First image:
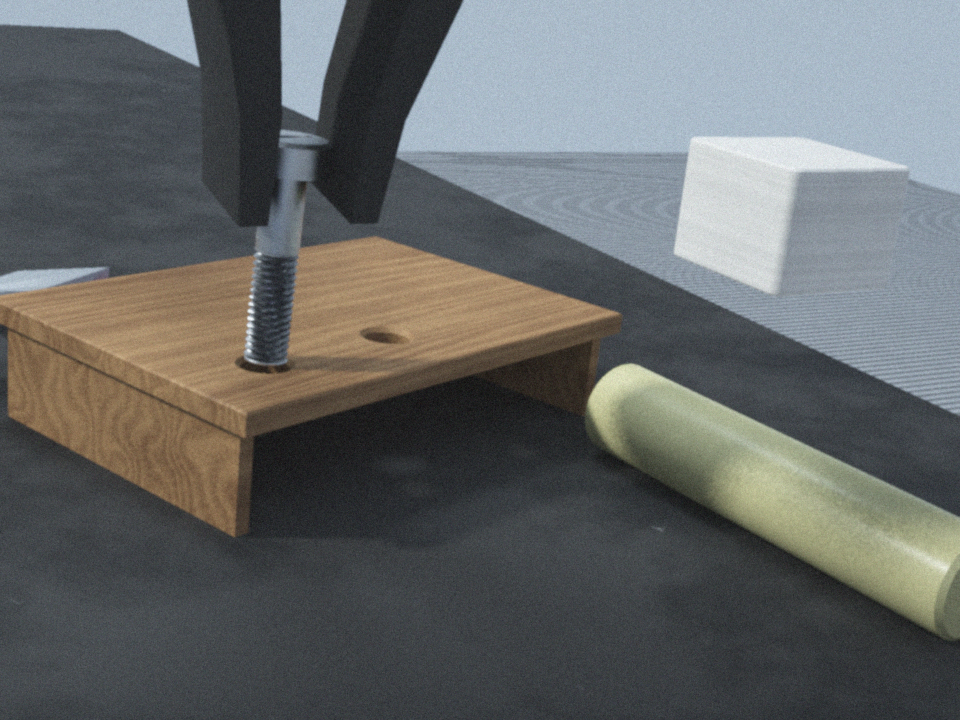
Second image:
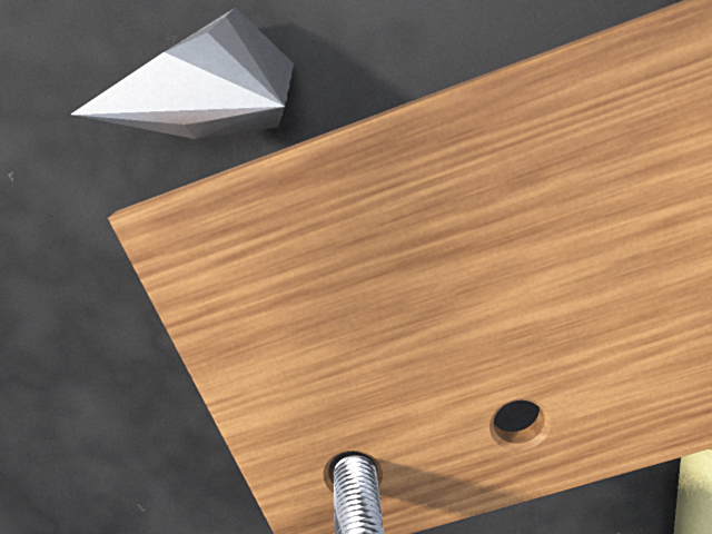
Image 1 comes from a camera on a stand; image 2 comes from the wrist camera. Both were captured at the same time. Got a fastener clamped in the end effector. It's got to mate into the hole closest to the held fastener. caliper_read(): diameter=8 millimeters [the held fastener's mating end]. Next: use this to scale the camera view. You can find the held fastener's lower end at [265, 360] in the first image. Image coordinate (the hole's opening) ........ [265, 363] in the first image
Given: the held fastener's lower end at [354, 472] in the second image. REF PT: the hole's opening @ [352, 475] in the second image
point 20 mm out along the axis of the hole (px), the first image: [271, 255]
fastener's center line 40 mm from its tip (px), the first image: [289, 139]
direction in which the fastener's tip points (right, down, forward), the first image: [-0.15, 0.95, 0.29]
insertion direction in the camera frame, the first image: [-0.10, 0.94, 0.31]
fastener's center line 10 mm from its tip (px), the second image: [357, 511]
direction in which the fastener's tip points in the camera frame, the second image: [-0.05, -0.36, 0.93]
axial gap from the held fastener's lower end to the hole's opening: 0.3 mm
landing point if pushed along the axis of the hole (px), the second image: [354, 470]
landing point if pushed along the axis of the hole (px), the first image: [265, 361]

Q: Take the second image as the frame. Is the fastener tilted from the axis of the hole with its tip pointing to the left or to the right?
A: left

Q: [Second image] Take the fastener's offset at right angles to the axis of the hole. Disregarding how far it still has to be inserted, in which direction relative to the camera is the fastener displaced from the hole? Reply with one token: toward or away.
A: toward

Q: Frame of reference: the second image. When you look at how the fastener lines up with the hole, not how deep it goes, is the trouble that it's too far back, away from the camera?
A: No

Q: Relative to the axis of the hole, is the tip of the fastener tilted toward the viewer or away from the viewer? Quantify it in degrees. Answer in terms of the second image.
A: 0.0°

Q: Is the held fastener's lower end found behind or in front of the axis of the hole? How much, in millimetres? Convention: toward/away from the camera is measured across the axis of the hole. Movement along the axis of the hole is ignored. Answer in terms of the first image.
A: behind, 1.0 mm

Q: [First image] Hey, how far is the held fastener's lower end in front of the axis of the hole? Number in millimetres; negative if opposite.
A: -1.0
